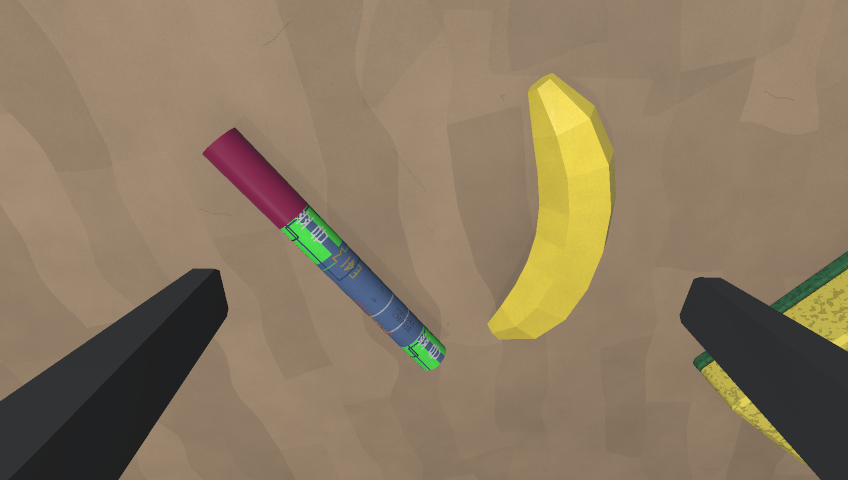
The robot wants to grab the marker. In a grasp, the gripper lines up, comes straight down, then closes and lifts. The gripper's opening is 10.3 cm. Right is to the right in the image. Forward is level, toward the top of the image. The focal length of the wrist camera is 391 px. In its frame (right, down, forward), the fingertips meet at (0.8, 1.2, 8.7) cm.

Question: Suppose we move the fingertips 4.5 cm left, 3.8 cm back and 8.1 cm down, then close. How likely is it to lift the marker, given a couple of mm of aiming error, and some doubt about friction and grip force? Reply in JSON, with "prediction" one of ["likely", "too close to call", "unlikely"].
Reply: {"prediction": "too close to call"}

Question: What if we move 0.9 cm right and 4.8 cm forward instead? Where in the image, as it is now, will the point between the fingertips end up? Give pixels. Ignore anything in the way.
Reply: (524, 57)

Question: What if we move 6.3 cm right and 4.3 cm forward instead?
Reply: (829, 87)

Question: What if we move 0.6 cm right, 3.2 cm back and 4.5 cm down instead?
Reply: (460, 296)
